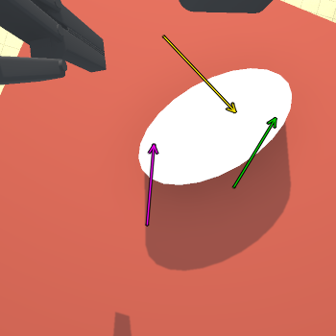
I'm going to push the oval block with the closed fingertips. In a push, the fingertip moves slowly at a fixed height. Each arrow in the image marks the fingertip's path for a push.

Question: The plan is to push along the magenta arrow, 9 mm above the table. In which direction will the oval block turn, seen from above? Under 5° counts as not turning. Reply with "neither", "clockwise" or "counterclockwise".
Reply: clockwise
